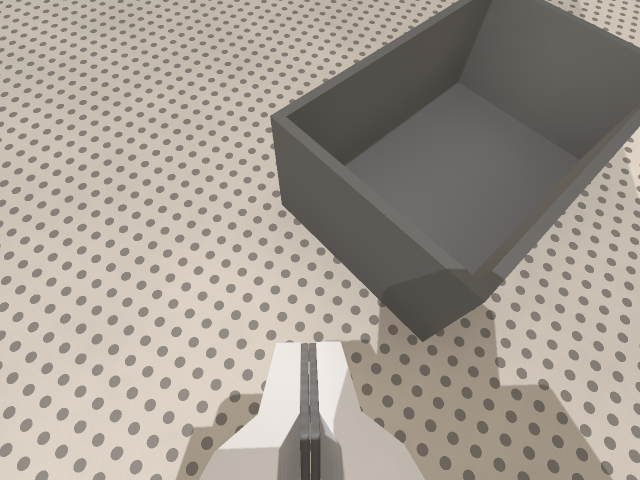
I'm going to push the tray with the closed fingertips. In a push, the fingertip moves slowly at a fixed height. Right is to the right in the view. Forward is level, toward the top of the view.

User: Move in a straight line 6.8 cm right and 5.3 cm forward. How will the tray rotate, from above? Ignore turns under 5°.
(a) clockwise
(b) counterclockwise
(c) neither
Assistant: b

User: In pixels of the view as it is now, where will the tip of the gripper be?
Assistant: (499, 214)

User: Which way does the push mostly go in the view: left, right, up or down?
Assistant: right

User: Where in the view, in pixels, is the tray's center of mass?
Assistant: (457, 155)
